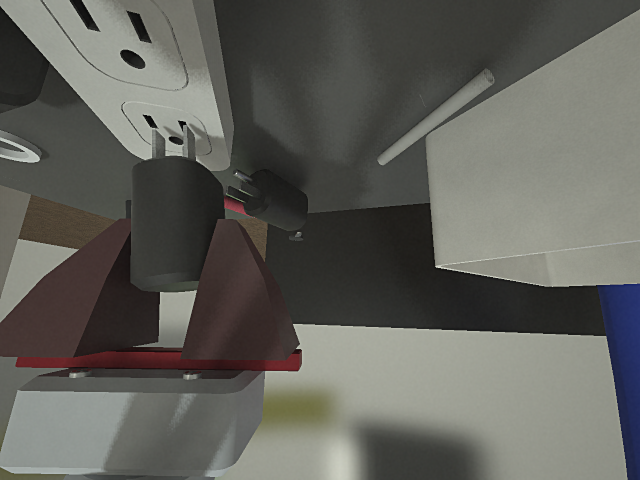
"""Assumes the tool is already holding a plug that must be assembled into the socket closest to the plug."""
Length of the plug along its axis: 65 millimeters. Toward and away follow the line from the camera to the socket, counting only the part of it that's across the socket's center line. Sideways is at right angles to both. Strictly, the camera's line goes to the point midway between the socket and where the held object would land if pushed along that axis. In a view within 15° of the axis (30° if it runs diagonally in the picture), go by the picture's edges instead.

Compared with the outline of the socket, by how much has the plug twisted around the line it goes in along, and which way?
Anticlockwise, 14.1°.

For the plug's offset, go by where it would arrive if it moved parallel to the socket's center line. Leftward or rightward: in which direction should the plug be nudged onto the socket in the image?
Leftward

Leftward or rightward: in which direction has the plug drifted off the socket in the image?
Rightward

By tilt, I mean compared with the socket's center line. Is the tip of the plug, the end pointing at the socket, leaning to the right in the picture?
No

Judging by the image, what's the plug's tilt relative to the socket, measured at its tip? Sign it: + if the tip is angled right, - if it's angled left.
-8.3°

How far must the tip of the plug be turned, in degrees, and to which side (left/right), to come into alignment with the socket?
8.3 degrees, right
